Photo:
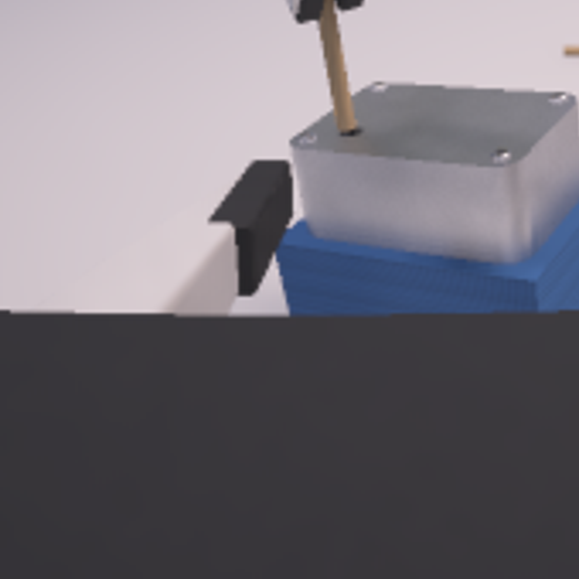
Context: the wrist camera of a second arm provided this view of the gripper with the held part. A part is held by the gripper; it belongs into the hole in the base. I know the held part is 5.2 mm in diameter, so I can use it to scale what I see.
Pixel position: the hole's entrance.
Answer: (351, 132)
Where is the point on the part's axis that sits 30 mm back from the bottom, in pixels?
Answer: (327, 21)
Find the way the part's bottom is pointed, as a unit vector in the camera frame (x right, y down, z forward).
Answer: [0.13, 0.92, 0.37]
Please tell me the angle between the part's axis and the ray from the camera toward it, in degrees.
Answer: 69°
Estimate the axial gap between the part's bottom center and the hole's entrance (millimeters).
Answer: 1.7 mm
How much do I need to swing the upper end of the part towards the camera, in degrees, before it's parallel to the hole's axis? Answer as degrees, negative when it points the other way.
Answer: 0
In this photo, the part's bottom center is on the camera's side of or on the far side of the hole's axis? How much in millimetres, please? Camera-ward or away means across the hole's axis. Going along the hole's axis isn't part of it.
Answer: Unclear from this view: somewhere between 8.0 mm to the camera's side and 3.0 mm to the far side. A closer look or another angle would help.
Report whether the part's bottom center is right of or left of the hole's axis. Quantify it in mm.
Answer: Left, 1.0 mm
